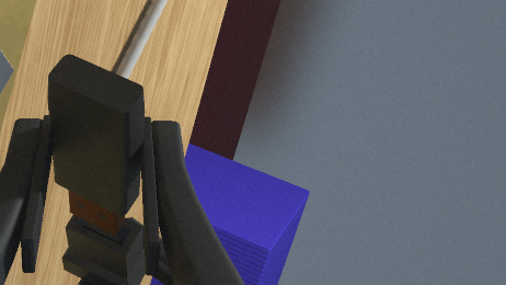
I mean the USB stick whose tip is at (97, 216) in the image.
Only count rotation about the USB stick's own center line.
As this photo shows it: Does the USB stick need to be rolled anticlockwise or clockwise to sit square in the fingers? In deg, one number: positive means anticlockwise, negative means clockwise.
29
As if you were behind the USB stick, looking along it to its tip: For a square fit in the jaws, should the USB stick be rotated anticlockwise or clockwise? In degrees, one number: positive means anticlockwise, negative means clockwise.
29
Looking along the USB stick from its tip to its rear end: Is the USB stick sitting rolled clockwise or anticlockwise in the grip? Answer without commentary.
Anticlockwise
